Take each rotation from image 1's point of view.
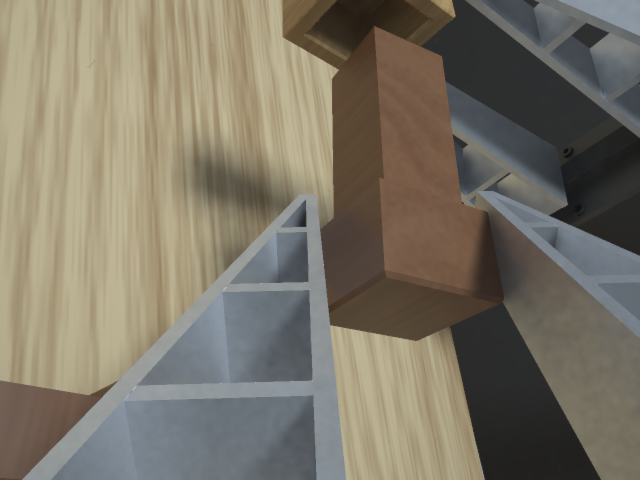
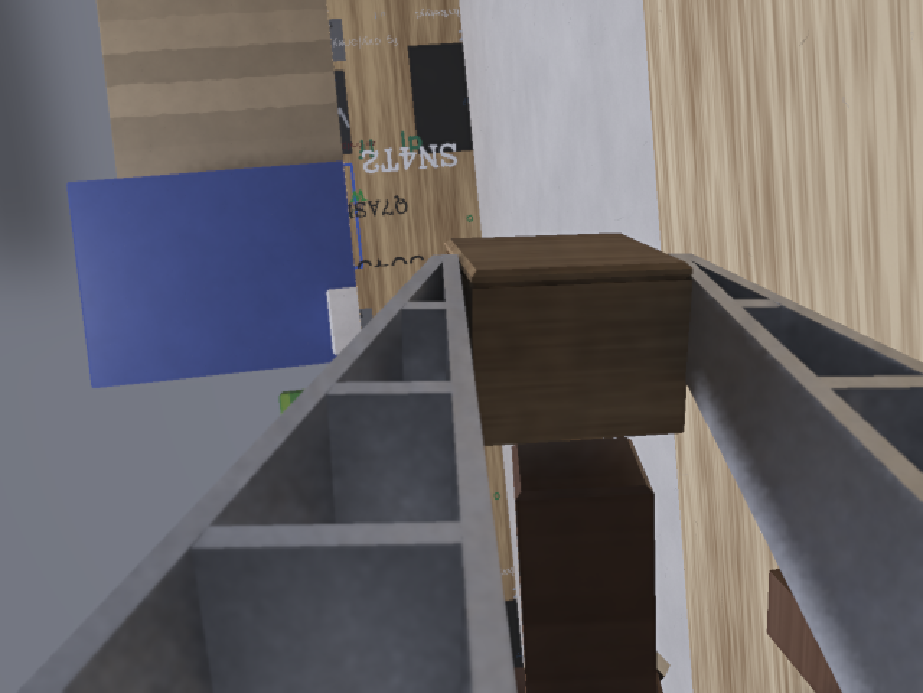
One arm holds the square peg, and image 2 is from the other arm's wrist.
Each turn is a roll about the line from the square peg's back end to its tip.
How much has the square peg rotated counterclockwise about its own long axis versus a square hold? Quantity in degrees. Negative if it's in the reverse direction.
-27.8

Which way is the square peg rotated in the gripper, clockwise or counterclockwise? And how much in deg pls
clockwise, 27.8°
